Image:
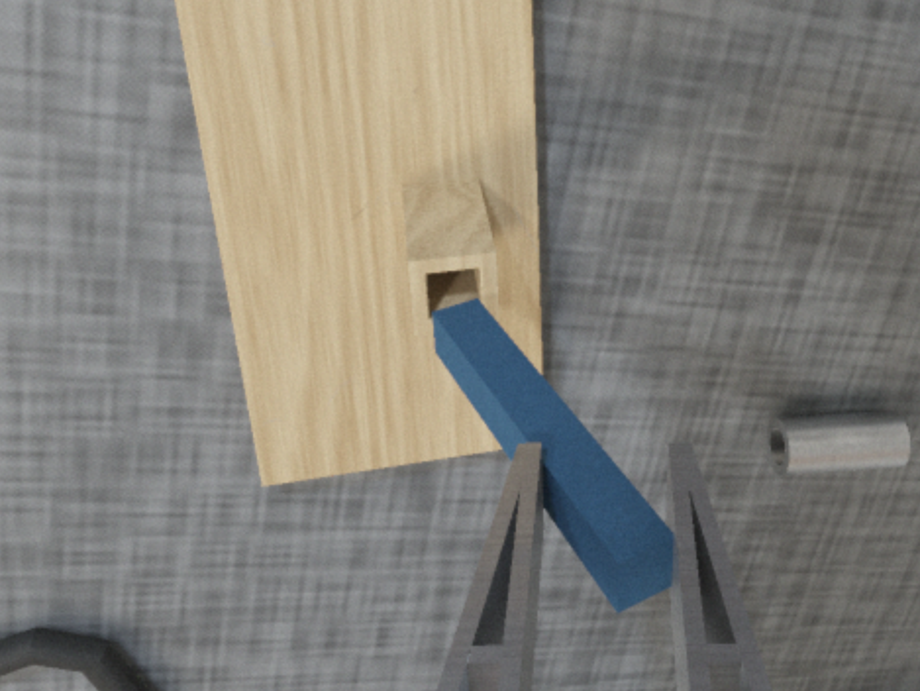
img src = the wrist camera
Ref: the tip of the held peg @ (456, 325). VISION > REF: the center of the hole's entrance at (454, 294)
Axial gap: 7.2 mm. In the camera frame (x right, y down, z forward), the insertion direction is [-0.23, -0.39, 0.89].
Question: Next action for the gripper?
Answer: Tilt the held peg's tail end 17.5° to the left, pivoting on its leading end. Move the held peg 1 mm toward the viewer. Then slide it straight in.
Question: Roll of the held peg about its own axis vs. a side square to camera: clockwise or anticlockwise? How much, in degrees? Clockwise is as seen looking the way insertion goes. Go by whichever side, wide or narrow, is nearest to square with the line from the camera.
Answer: 26.6° clockwise
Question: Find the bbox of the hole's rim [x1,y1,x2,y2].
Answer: [426, 268, 482, 319]
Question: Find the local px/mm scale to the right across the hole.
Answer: 6.7
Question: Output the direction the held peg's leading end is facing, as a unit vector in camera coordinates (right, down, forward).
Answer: [-0.51, -0.36, 0.78]
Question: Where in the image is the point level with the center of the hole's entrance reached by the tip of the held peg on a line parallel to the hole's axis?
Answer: (452, 298)
